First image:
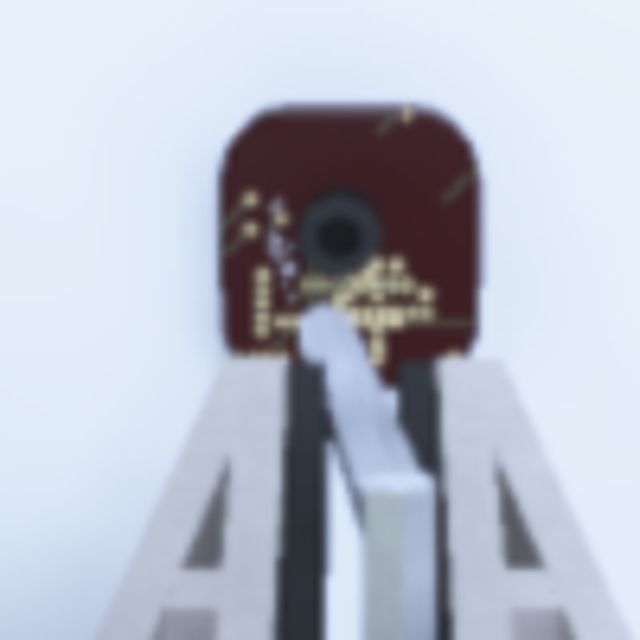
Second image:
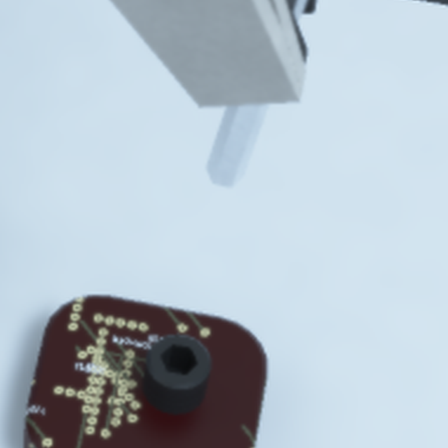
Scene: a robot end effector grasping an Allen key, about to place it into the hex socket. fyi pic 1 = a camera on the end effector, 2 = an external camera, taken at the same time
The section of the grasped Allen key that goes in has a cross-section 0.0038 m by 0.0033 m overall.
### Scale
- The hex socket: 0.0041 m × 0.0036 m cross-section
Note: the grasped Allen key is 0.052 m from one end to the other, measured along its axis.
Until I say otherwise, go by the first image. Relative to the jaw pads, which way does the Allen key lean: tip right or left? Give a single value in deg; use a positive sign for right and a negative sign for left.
-5
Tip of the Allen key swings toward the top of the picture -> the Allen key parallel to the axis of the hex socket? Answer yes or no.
yes
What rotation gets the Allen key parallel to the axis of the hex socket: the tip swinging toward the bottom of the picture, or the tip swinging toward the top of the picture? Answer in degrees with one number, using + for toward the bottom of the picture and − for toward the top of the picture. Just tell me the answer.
-4
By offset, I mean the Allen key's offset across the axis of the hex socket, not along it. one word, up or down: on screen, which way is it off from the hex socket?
up
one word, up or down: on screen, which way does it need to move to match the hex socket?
down
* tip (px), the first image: (324, 329)
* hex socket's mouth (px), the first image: (338, 237)
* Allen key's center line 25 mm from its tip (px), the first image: (354, 406)
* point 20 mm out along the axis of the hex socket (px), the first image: (332, 294)
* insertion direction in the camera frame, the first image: [0.00, -0.25, 0.97]
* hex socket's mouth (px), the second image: (179, 359)
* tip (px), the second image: (224, 172)
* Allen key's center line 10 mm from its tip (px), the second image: (242, 121)
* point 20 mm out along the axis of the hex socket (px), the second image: (197, 255)
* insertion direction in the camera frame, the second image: [-0.01, 0.58, 0.81]
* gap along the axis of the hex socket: 34.6 mm
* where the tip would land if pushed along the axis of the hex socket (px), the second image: (190, 360)
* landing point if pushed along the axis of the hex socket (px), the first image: (336, 224)
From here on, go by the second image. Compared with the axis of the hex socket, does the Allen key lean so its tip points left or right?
left
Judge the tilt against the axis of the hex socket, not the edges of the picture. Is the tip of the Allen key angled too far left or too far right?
Too far left
